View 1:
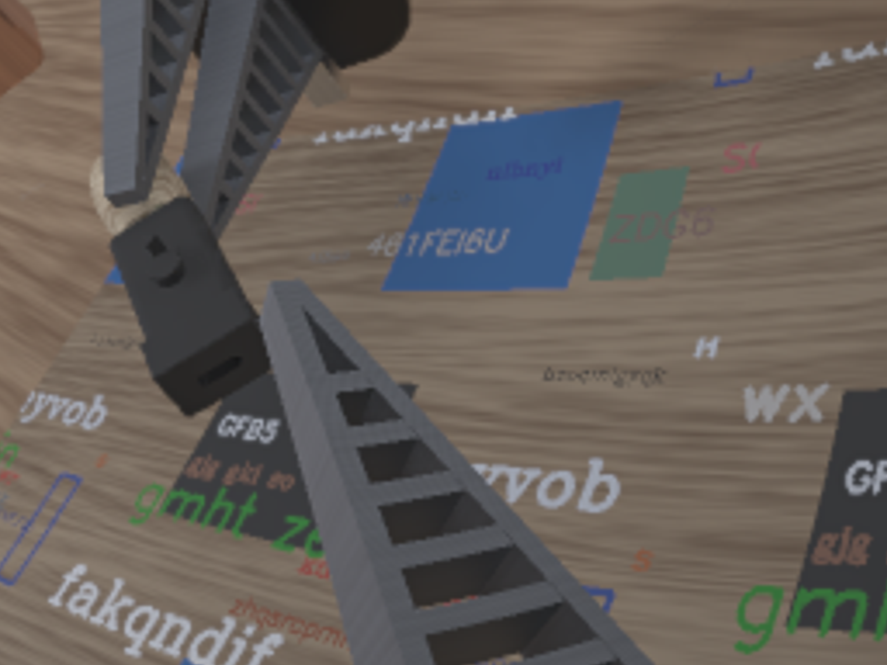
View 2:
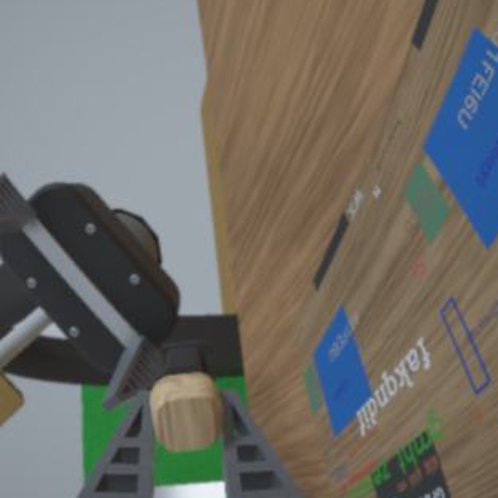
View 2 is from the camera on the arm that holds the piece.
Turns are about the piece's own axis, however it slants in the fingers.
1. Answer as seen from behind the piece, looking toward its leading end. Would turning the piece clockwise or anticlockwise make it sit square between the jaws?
Clockwise
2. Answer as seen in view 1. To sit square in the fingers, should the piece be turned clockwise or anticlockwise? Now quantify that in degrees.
6.2° anticlockwise
